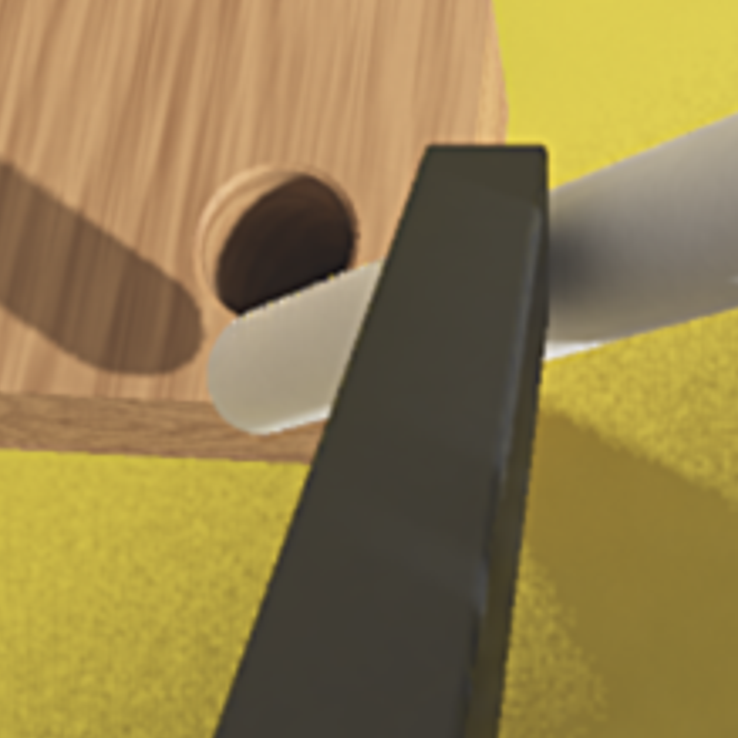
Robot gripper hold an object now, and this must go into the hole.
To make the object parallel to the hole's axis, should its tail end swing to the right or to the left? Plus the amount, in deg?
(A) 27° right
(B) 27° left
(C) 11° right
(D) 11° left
B
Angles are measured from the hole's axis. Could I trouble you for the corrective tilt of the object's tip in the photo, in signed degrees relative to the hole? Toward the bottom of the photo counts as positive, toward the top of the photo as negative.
+2°
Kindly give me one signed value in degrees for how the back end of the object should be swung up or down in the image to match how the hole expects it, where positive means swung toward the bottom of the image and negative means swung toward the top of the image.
-2°
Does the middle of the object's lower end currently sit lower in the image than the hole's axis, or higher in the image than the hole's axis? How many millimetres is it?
lower, 11.2 mm
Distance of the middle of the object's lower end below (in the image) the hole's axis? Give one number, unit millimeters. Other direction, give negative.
11.2
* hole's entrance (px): (276,244)
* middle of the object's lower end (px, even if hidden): (259,372)
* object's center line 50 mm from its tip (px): (541,277)
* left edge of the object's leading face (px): (208,368)
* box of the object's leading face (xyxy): [208, 318, 309, 427]
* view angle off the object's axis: 19°
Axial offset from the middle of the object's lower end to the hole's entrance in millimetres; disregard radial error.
Hard to tell when looking along the axis: probably 2 to 21 mm. A look from the side would help.
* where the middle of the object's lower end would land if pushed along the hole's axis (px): (274,389)
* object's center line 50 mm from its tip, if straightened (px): (126,225)
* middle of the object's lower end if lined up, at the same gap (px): (261,221)
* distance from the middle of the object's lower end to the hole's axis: 11.3 mm
